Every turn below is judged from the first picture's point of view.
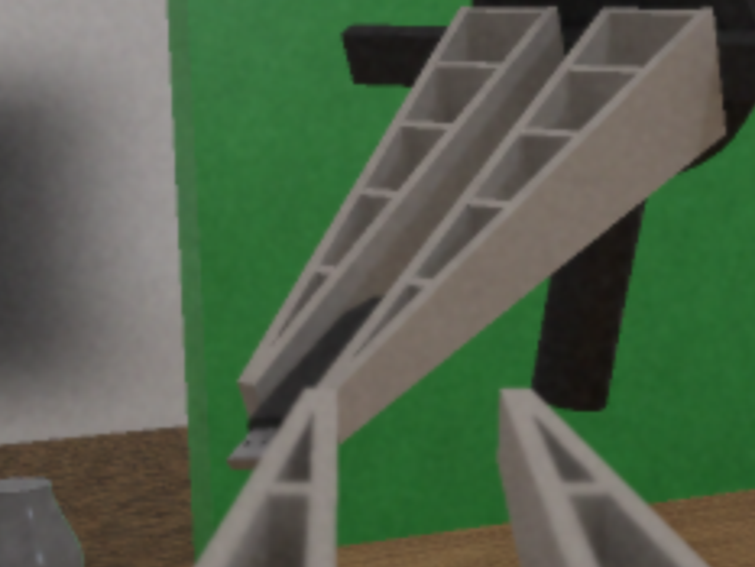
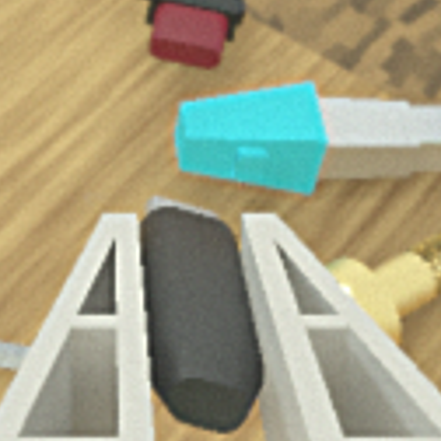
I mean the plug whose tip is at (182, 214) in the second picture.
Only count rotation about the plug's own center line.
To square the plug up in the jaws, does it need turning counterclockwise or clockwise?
clockwise
